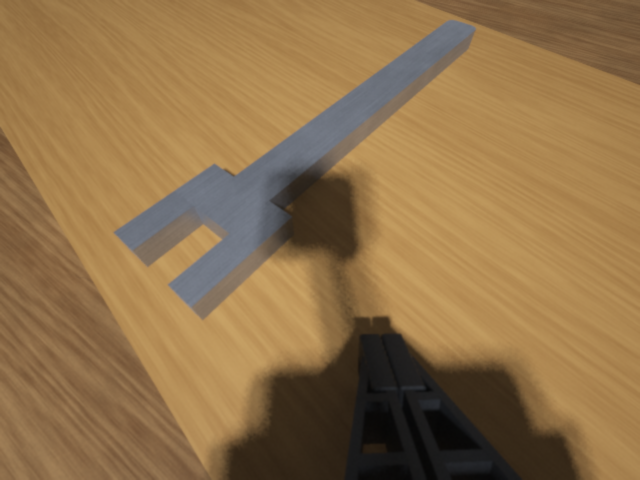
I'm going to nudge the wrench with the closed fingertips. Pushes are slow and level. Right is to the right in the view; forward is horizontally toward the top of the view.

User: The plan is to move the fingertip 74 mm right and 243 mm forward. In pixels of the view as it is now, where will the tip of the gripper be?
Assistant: (440, 34)

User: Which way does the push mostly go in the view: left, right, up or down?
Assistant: up

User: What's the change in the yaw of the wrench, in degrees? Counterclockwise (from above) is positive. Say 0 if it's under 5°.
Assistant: 8
